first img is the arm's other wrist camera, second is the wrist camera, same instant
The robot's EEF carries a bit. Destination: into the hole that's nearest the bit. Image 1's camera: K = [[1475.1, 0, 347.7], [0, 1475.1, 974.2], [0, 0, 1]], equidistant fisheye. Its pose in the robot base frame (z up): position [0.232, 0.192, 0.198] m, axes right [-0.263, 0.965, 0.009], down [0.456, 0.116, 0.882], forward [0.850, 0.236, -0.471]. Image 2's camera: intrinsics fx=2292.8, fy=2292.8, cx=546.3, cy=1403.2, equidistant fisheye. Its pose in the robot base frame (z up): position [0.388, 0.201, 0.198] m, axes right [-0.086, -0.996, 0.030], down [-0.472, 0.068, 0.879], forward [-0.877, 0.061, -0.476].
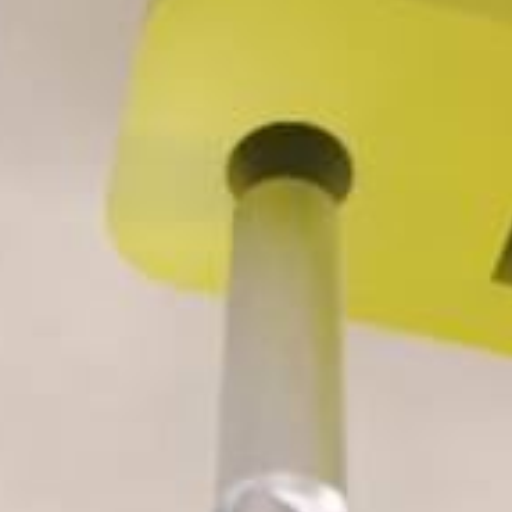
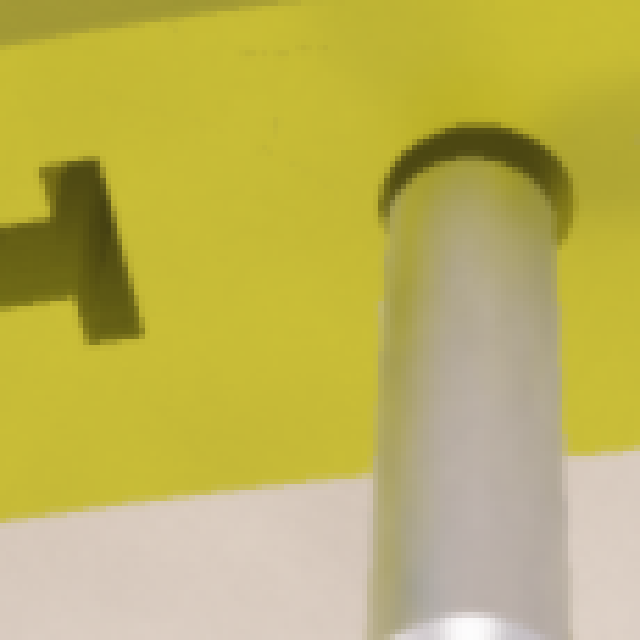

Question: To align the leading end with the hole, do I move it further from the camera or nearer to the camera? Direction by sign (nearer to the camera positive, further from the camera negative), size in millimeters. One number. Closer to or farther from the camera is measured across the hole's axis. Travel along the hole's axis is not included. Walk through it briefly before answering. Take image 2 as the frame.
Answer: Image 2: leading end at [470, 219], hole at [477, 206]
Image 1: leading end at [285, 216], hole at [289, 174]
Let g be the gap along the axis, d the offset away from image 2's camera, and s the offset to the right in image 2
s ≈ -0.4 mm
In image 2 it looks 0.8 mm out along the axis: 0.52 g + 0.85 d = 0.8
In image 1 it looks 4.2 mm out along the axis: 0.51 g - 0.82 d - 0.26 s = 4.2
Solving: g = 4.8 mm, d = -2.0 mm
=> -2.0
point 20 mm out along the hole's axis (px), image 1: [285, 286]
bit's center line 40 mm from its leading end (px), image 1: [281, 489]
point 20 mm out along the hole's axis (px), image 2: [480, 382]
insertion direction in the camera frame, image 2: [-0.03, -0.88, 0.48]
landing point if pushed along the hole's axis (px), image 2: [470, 180]
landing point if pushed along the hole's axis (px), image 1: [286, 191]
